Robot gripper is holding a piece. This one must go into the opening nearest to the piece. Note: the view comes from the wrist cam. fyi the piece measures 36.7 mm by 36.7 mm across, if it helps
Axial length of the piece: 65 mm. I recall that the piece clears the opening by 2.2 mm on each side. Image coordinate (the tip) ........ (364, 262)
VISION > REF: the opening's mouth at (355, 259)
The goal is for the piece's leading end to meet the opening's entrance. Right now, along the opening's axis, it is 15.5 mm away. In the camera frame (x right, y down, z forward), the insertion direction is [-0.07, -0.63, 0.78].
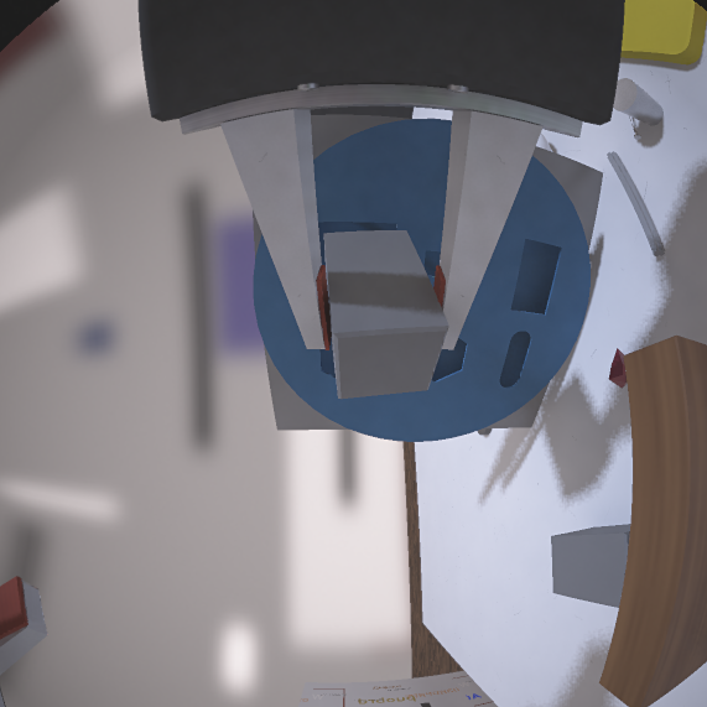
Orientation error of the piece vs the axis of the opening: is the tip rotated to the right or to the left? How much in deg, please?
left, 5°
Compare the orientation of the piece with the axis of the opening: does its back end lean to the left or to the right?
right
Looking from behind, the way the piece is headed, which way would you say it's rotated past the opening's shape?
Counterclockwise.
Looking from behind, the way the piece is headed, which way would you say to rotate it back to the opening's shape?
Clockwise.
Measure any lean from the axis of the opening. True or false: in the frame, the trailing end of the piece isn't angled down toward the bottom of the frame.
False
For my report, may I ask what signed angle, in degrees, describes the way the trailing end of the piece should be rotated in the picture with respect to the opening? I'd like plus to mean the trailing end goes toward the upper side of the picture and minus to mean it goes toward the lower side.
+23°
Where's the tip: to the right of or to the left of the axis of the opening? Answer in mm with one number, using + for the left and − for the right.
-3.8
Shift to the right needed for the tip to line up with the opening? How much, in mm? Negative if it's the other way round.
-3.8
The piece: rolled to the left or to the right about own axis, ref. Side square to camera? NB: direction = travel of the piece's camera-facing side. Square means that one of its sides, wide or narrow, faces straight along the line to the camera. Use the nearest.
right
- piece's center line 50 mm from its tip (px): (381, 335)
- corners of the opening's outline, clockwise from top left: (316, 222), (397, 223), (392, 297), (316, 296)
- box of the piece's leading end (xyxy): [326, 231, 402, 292]
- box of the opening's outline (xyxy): [316, 222, 397, 297]
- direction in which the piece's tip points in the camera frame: [-0.16, -0.87, 0.46]
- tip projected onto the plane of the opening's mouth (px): (362, 256)
